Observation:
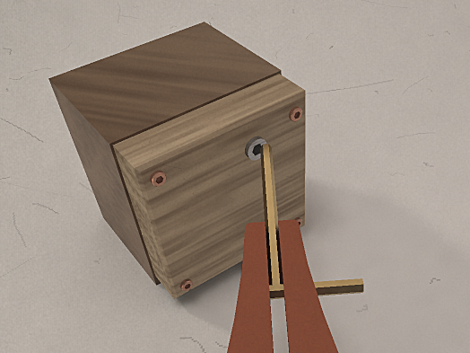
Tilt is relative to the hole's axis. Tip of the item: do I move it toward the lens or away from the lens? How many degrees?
Toward the lens, 23°
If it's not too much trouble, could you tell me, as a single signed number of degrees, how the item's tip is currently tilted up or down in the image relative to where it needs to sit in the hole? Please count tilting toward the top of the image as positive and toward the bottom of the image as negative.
+25°
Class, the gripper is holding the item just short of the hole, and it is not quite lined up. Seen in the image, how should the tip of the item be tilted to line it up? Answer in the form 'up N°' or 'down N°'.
down 25°
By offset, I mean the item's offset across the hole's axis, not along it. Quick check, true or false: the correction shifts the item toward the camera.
False
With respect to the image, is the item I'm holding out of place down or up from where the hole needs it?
up
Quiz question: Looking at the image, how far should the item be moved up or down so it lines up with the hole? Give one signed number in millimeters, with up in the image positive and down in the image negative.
-2 mm
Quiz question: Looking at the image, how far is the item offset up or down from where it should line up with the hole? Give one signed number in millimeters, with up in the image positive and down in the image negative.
+2 mm
